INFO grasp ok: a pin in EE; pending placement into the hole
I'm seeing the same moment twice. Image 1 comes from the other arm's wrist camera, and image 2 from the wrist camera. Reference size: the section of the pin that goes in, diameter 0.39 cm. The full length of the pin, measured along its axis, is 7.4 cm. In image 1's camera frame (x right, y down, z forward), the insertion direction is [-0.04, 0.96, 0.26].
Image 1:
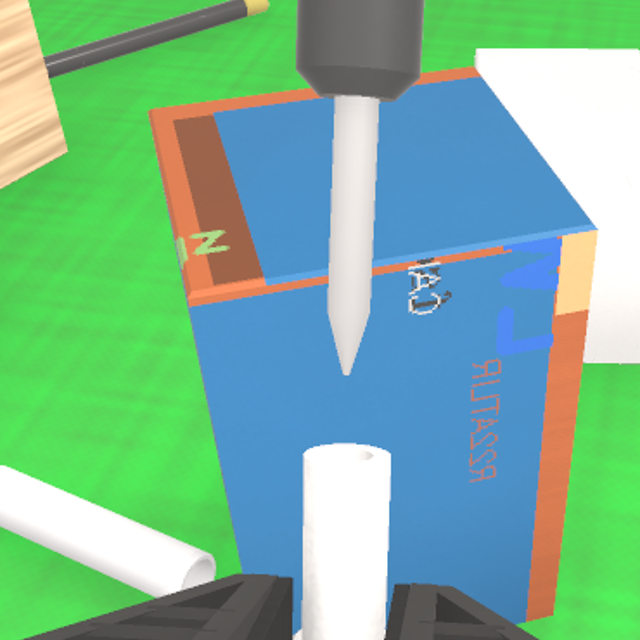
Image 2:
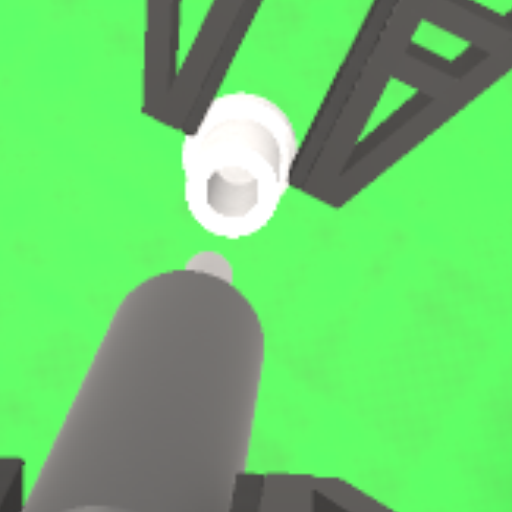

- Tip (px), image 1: (346, 374)
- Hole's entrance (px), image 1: (347, 455)
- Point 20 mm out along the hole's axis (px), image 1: (352, 229)
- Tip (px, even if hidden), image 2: (213, 258)
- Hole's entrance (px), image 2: (232, 191)
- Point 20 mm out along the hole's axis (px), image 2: (222, 238)
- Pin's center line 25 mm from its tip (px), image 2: (188, 340)
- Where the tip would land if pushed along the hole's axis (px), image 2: (217, 242)
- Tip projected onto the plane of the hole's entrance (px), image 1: (344, 441)

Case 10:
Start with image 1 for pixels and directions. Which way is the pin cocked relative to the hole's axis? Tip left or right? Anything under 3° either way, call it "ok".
ok

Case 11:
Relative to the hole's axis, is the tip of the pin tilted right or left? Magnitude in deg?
1° left

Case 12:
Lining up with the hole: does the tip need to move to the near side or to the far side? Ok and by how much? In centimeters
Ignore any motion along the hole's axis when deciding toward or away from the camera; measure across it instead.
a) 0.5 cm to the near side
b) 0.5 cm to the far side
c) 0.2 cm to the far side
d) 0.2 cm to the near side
a

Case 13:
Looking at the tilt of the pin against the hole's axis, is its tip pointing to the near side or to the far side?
Near side

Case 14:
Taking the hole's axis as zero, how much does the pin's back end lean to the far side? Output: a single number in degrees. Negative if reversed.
2
